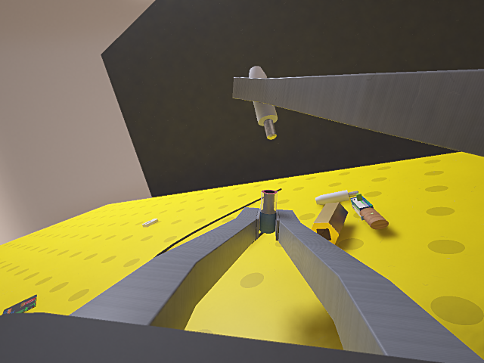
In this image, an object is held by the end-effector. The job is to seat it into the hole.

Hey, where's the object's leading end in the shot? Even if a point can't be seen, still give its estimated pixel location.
(272, 137)
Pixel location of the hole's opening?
(269, 191)
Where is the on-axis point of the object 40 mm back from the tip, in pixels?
(257, 78)
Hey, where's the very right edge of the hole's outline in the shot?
(274, 192)
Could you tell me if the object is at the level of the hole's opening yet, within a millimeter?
No
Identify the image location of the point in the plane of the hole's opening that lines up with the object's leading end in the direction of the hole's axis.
(269, 190)
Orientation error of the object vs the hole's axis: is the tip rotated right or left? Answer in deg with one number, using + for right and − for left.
16
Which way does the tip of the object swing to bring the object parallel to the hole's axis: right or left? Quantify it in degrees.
Left, 16 deg
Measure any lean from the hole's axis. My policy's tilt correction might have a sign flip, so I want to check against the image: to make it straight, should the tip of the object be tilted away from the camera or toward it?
The tip should be tilted away from the camera.
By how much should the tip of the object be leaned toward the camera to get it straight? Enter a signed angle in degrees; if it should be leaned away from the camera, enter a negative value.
-29°
